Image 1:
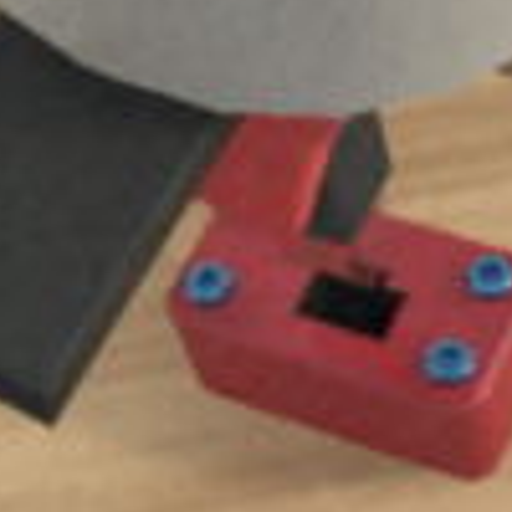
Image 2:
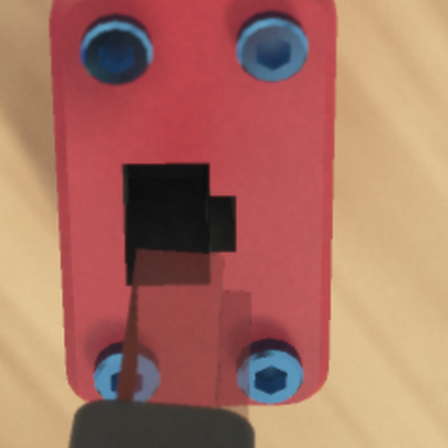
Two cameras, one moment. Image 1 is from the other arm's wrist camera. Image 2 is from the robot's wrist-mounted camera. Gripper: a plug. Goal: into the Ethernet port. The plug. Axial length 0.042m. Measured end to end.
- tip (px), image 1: x=340, y=251
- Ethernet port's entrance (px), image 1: x=350, y=303
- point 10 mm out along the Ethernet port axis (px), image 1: x=337, y=257
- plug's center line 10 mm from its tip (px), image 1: x=325, y=209
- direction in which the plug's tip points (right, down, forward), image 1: [0.02, 0.38, 0.92]
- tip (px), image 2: x=180, y=310
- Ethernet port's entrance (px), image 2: x=167, y=225
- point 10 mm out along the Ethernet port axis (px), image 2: x=169, y=309
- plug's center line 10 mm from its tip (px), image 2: x=169, y=415
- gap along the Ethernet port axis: 0.0102 m
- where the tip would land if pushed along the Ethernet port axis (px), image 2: x=176, y=224
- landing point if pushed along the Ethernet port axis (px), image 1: x=352, y=298

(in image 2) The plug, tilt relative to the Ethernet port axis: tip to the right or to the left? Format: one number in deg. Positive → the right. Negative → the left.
6

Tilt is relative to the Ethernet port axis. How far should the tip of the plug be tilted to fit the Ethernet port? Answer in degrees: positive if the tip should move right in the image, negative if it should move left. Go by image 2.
-6°

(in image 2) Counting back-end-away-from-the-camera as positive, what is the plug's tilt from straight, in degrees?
2 degrees

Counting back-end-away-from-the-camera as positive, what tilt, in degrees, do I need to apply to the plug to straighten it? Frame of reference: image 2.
-2 degrees

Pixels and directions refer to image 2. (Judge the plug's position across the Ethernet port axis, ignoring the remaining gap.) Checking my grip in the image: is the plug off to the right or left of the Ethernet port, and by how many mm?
Right, 0.8 mm

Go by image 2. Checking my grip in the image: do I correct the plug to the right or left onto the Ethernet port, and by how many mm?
Left, 0.8 mm

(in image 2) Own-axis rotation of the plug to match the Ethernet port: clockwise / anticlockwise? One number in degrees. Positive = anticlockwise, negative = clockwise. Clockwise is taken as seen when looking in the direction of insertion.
1
